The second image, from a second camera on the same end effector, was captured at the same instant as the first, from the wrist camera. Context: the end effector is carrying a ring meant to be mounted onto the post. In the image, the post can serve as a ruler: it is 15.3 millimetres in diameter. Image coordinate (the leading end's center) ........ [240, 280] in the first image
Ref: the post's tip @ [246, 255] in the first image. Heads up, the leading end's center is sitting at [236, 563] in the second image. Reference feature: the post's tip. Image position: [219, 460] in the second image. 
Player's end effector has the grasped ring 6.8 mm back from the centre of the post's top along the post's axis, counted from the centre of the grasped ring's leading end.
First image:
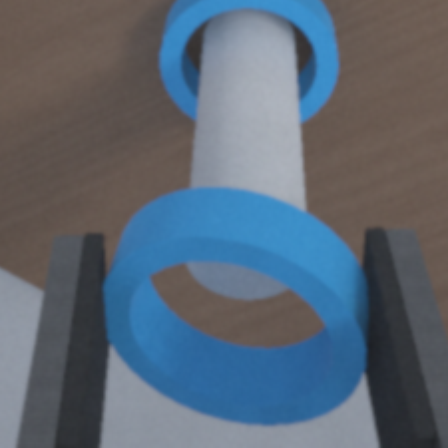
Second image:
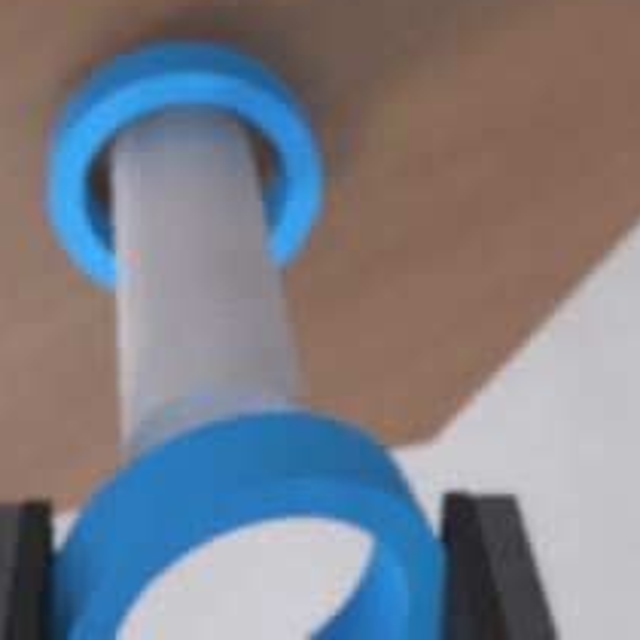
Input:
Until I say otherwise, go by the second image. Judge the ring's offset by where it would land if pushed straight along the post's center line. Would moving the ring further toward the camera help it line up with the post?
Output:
Yes
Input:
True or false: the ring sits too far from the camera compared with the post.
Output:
True
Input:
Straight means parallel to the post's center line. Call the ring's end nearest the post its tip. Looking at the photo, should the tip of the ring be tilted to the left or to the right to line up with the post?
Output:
To the right.
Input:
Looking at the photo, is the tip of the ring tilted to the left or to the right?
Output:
To the left.
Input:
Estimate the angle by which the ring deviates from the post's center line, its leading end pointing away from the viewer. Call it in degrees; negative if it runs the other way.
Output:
1
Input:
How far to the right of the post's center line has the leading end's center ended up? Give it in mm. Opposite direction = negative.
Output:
0
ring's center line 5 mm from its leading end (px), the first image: [232, 320]
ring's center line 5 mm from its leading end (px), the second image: [255, 618]
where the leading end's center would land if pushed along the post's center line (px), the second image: [227, 493]
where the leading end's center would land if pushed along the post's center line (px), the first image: [241, 233]
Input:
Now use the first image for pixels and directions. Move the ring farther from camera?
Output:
Yes
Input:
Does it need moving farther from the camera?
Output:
Yes.
